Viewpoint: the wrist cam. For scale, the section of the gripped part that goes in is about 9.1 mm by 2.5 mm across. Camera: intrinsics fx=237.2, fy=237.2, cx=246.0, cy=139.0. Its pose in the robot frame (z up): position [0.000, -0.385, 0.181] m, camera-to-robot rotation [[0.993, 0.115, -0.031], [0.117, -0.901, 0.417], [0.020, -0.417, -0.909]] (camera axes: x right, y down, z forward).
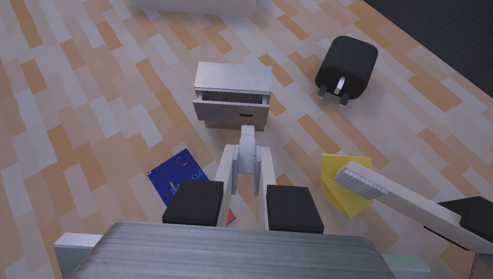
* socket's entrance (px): [246, 115]
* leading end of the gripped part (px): [247, 126]
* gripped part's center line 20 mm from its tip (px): [247, 152]
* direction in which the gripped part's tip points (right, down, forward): [0.03, -0.92, 0.39]
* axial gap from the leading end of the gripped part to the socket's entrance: 8 mm
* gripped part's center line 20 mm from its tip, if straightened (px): [246, 152]
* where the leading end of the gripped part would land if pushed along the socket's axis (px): [248, 116]

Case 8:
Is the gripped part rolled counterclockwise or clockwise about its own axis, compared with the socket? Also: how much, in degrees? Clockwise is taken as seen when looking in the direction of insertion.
Can't tell exactly from this view: probably between 27.0 degrees clockwise and 10.0 degrees counterclockwise. A closer look or another angle would help.

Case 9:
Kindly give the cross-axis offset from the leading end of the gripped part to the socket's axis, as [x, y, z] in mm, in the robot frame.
[-1.8, -0.1, 0.7]

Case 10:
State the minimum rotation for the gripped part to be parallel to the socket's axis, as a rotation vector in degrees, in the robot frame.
[-2, 0, -2]

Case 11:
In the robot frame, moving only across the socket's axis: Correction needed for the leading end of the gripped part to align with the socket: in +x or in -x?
-x

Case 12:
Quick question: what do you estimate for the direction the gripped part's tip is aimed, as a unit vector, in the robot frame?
[-0.08, 1.00, 0.03]
